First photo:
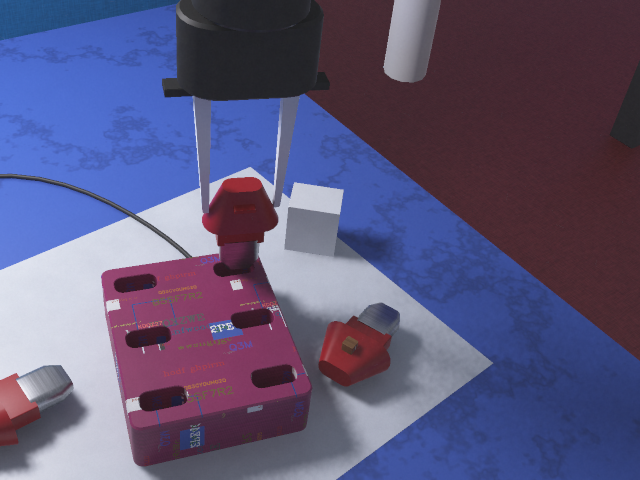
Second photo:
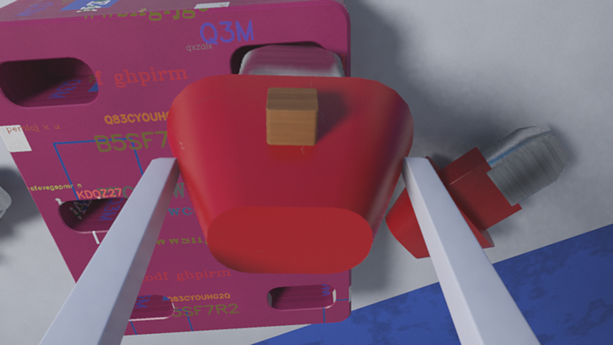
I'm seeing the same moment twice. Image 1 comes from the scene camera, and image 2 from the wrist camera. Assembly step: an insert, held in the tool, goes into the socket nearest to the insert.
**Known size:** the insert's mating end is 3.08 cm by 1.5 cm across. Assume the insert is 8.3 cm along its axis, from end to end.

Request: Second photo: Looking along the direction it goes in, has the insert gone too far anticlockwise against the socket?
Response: No
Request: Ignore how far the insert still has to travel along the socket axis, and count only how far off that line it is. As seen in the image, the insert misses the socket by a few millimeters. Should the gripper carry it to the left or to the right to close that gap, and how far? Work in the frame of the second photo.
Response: To the left, 3.9 mm
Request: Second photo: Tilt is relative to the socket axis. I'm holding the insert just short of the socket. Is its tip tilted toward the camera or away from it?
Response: Toward the camera.
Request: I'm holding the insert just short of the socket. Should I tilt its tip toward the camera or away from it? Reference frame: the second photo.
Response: Away from the camera.
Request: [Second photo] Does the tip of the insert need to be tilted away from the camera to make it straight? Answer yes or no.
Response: yes
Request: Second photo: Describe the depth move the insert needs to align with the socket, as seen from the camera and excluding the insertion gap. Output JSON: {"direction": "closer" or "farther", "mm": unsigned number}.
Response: {"direction": "farther", "mm": 2.8}
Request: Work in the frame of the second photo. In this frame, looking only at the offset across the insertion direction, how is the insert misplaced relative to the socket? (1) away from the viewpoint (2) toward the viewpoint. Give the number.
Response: 2
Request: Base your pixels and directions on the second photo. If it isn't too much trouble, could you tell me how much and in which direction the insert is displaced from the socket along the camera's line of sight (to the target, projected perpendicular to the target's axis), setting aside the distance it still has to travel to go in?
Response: 2.8 mm toward the camera
